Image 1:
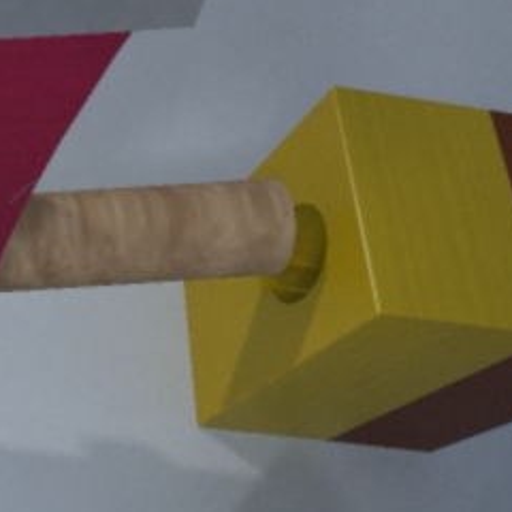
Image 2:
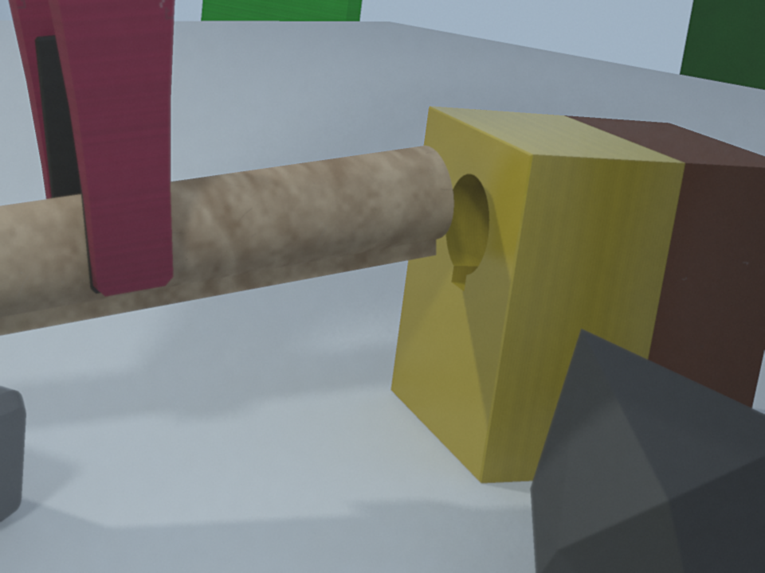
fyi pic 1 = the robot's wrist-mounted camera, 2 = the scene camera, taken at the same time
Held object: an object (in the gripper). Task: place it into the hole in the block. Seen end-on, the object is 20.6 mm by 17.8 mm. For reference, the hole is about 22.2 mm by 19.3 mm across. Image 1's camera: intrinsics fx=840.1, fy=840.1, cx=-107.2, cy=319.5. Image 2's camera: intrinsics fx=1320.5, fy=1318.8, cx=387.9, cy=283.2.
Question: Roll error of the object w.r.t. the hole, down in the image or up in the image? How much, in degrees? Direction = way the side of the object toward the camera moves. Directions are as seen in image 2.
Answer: up, 1°
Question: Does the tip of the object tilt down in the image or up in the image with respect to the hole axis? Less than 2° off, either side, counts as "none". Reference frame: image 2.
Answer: up
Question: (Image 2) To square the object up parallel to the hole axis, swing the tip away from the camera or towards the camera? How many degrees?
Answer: towards, 5°
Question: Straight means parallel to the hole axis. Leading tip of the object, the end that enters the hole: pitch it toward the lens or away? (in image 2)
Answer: Toward the lens
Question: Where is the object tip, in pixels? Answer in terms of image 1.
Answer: (271, 226)
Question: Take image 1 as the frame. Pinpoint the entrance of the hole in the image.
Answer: (295, 253)
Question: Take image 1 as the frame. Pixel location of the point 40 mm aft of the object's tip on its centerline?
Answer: (56, 240)
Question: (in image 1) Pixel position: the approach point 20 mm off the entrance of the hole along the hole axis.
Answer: (196, 240)
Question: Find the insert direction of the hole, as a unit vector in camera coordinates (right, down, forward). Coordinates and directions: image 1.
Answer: [0.99, 0.12, 0.11]
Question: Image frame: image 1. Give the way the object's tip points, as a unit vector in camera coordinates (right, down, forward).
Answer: [1.00, -0.07, 0.02]
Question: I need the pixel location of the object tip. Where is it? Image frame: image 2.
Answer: (429, 192)
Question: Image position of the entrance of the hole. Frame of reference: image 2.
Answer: (466, 224)
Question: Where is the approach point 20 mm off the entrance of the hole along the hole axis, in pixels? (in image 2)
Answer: (369, 221)
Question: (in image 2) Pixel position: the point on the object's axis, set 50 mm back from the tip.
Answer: (176, 233)
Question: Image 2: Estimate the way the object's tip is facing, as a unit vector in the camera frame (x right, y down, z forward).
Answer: [0.88, -0.17, 0.44]
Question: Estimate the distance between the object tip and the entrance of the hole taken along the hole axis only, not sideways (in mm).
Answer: 8.0 mm
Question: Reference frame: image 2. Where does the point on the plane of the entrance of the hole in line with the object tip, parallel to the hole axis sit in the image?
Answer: (467, 194)
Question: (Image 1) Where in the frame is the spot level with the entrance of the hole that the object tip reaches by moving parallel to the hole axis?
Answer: (311, 232)
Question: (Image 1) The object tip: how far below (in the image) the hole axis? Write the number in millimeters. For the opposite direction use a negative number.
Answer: -4.3
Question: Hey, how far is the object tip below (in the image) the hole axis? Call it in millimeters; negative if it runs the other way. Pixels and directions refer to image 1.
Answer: -4.3
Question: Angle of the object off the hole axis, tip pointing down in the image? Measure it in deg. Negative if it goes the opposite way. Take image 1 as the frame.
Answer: -11
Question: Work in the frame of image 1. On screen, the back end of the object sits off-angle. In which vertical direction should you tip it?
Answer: Up
